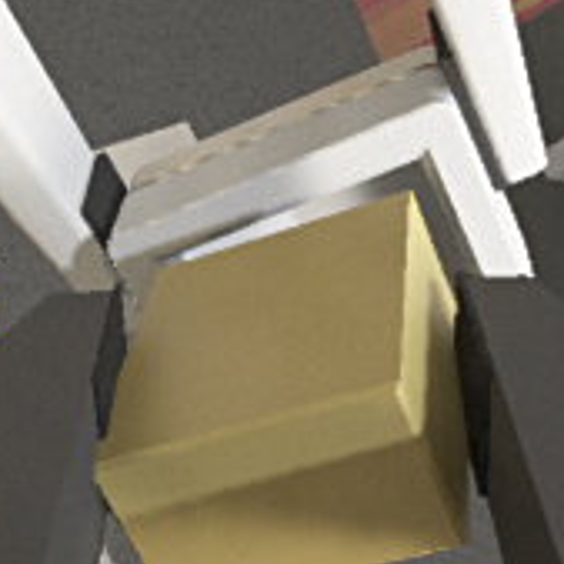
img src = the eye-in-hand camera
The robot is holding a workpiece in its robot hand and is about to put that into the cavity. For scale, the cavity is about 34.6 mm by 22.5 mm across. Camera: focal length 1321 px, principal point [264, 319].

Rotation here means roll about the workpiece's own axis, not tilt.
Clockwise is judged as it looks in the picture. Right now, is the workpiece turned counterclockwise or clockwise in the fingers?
Counterclockwise
